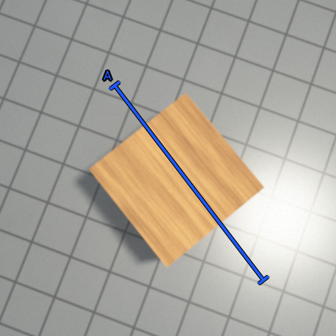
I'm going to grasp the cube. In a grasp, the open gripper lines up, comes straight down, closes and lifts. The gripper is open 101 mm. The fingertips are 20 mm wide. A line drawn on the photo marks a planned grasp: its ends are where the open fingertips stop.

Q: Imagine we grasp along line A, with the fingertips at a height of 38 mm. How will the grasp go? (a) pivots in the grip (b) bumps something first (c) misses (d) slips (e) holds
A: e
